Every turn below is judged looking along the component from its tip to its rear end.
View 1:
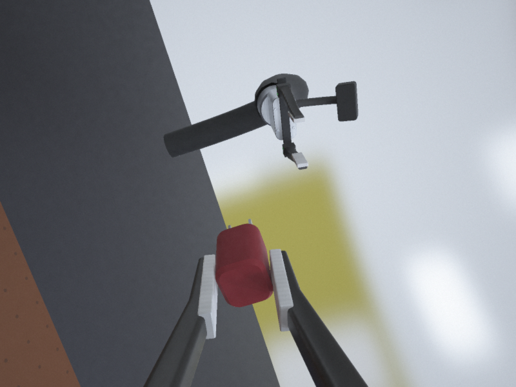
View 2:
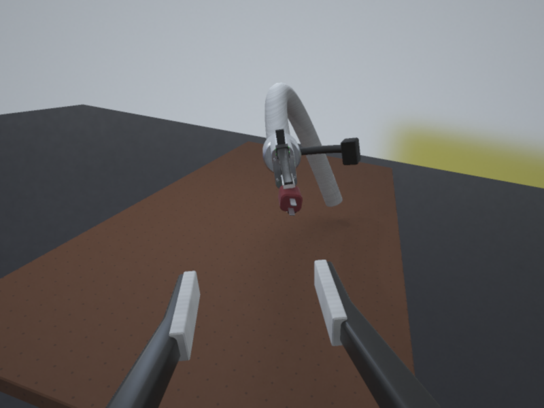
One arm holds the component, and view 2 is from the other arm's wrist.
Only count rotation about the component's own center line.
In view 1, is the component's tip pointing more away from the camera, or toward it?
Away
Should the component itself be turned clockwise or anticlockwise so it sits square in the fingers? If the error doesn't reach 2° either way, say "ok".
Anticlockwise
